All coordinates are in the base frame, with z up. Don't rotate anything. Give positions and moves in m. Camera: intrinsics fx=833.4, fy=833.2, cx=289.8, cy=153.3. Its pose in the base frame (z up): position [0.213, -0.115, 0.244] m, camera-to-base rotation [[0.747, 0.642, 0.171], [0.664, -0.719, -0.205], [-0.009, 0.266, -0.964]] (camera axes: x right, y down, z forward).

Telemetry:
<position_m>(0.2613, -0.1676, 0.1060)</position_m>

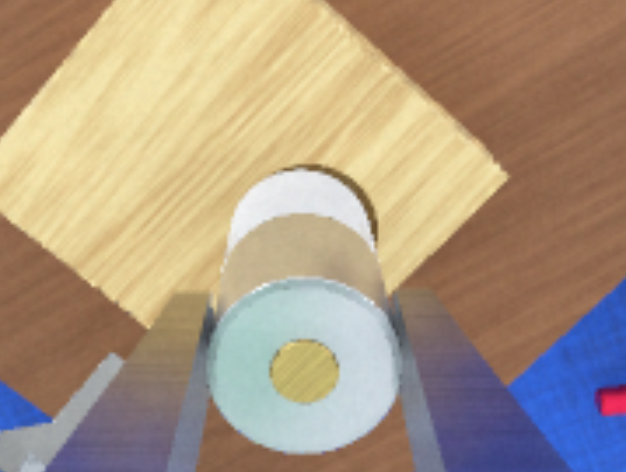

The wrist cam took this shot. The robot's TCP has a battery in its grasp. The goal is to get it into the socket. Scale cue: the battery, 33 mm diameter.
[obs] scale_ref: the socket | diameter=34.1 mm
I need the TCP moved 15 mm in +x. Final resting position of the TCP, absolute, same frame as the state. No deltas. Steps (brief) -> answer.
Now at (0.2613, -0.1676, 0.1060)
Move by (0.0150, 0.0000, 0.0000)
x: 0.2613 + 0.0150 = 0.2763
y: -0.1676 + 0.0000 = -0.1676
z: 0.1060 + 0.0000 = 0.1060
So: (0.2763, -0.1676, 0.1060)
